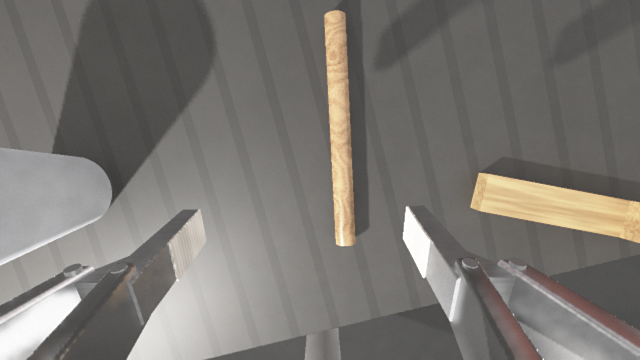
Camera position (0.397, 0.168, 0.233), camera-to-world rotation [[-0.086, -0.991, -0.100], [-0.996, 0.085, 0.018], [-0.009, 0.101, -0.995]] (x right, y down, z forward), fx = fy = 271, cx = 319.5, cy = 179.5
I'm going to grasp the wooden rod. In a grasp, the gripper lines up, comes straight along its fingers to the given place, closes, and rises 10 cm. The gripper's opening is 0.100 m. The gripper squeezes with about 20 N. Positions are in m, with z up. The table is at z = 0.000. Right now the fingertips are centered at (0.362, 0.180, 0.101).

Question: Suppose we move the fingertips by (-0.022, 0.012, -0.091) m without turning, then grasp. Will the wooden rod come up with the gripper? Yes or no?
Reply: Yes

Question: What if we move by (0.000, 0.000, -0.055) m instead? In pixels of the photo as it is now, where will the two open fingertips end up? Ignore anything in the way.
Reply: (238, 204) and (380, 202)

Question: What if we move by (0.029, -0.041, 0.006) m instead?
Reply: (276, 160) and (493, 156)

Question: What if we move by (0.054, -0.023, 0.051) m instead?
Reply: (181, 85) and (526, 78)

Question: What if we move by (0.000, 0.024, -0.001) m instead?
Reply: (157, 229) and (356, 225)

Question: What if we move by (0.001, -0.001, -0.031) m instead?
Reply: (227, 209) and (391, 207)

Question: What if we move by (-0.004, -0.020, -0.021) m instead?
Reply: (254, 220) and (428, 217)

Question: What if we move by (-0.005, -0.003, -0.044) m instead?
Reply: (237, 215) and (388, 212)
